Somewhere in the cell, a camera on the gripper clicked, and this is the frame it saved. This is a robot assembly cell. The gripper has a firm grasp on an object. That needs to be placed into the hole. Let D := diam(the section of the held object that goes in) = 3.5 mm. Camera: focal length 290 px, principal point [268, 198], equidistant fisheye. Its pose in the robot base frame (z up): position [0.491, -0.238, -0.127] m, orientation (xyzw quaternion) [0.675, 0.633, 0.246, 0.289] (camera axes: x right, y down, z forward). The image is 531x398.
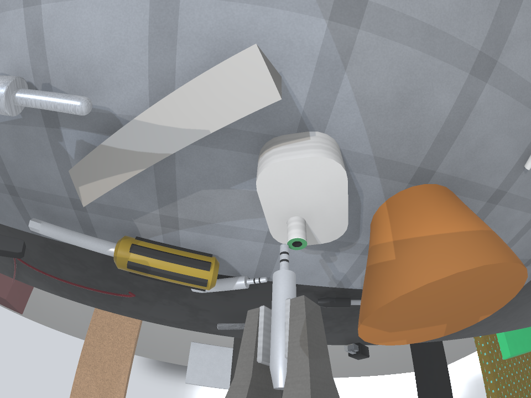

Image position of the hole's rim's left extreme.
[292, 244]
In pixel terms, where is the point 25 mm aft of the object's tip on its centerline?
[284, 302]
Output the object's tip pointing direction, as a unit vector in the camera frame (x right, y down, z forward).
[0.04, -0.70, 0.71]
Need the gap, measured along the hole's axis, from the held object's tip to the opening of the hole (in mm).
0.2 mm
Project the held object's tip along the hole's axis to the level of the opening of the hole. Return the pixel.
[284, 245]
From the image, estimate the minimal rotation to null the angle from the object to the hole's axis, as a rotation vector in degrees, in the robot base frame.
[0, 0, 0]
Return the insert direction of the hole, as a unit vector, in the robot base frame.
[0.00, 0.00, -1.00]
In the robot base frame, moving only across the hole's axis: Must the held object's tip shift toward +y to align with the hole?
Yes
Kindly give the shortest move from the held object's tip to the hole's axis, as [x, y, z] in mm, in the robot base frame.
[-0.4, 5.1, 0.0]
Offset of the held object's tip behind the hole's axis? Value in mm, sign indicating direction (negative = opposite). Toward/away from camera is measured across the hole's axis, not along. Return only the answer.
+0.5
